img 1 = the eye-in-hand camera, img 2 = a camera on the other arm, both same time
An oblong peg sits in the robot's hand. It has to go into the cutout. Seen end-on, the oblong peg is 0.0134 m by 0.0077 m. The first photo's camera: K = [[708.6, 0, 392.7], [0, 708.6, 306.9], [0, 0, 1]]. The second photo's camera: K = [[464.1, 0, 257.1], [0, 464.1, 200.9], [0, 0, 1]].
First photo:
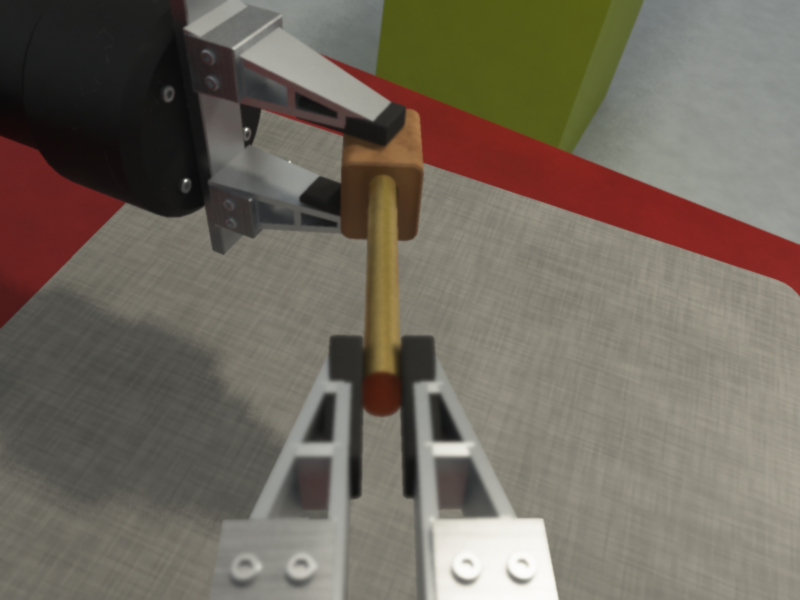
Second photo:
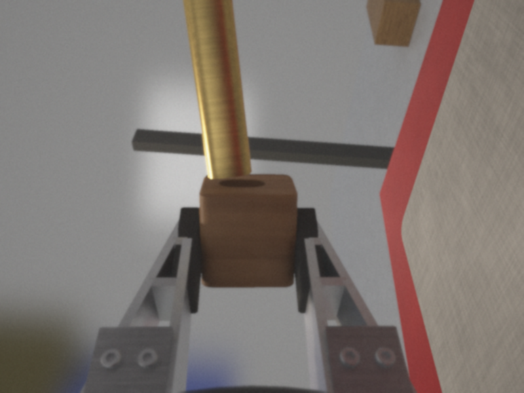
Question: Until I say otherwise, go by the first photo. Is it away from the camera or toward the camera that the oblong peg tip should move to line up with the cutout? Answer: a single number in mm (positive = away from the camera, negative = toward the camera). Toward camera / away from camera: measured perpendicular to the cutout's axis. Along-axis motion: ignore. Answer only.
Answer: 3.8
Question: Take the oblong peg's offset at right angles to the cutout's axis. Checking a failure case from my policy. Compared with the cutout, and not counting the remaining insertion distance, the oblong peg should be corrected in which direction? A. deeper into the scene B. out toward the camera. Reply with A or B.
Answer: A
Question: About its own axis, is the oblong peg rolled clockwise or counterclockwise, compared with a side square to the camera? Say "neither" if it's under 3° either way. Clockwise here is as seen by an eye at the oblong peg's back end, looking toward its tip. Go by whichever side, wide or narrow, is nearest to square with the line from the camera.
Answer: neither
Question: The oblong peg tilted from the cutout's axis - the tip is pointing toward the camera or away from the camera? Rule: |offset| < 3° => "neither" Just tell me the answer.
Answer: away
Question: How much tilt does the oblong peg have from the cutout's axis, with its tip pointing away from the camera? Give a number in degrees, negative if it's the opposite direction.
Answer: 7
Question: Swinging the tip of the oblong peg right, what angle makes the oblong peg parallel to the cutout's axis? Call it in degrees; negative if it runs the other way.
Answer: 0
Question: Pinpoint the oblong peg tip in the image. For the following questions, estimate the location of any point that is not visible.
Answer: [382, 195]
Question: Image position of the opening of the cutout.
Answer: [382, 199]
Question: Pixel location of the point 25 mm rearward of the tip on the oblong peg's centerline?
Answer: [382, 245]
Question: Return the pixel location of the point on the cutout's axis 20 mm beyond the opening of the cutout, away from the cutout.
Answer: [382, 245]
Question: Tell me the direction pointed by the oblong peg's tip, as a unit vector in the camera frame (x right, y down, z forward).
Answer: [-0.01, -0.64, 0.77]
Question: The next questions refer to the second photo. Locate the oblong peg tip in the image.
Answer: [230, 173]
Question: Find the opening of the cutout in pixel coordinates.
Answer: [242, 182]
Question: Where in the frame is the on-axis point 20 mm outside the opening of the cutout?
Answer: [242, 117]
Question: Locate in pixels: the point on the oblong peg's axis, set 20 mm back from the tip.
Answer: [221, 108]
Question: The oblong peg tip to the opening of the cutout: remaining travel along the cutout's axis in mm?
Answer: 2.9 mm
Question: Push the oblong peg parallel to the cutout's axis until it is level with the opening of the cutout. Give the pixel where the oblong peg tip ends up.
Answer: [230, 183]
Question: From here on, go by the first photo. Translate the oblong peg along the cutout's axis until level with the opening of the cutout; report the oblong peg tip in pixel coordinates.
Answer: [382, 189]
